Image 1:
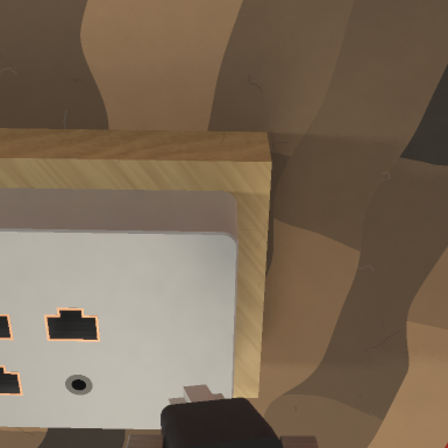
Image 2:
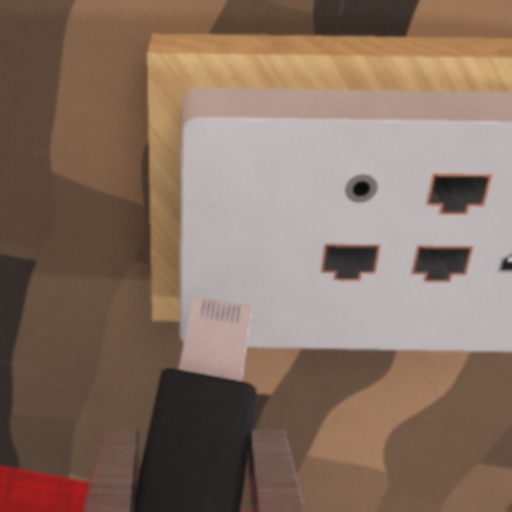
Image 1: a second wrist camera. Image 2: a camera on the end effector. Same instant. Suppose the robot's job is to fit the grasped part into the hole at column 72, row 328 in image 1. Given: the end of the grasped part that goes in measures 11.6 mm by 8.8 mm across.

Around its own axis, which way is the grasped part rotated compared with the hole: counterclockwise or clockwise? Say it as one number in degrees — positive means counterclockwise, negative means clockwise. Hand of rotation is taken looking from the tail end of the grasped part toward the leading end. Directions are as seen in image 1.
1
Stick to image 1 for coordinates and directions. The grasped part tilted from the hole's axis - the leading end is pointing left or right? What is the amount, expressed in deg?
left, 5°
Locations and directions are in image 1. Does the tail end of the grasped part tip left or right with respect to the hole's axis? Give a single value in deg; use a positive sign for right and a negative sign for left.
5
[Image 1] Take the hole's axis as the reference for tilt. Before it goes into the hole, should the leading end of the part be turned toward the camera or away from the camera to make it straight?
toward
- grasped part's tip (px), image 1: (195, 411)
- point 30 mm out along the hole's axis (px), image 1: (39, 427)
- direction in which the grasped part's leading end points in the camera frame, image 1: [-0.17, 0.10, 0.98]
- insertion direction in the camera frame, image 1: [0.01, -0.44, 0.90]
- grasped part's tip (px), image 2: (222, 306)
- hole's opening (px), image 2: (350, 258)
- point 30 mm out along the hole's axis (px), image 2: (386, 348)
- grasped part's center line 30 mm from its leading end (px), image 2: (194, 469)
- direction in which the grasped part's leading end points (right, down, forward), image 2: [0.20, -0.83, 0.52]
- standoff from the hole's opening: 22.3 mm
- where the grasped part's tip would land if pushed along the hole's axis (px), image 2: (218, 245)
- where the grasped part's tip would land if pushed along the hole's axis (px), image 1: (199, 340)
